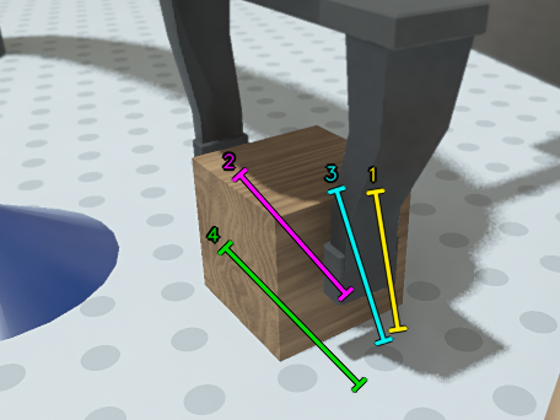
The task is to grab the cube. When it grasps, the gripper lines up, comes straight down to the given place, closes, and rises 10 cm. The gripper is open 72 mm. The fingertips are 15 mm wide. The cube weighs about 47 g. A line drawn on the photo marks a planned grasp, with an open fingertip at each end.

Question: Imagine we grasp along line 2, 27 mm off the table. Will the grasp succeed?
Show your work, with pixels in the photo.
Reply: Open fingertips: (239, 174) and (345, 294)
Way in: clear.
The fingers overlap it by 16 mm from their tips.
Width at the pads: 45 mm
Once gripped, the pads press on it about 10° from head-on.
Weight: about 47 g
Center of mass: (300, 233), 6 mm horizontally from the middle of where it's gripped
The pads can hold that.
Answer: Yes.
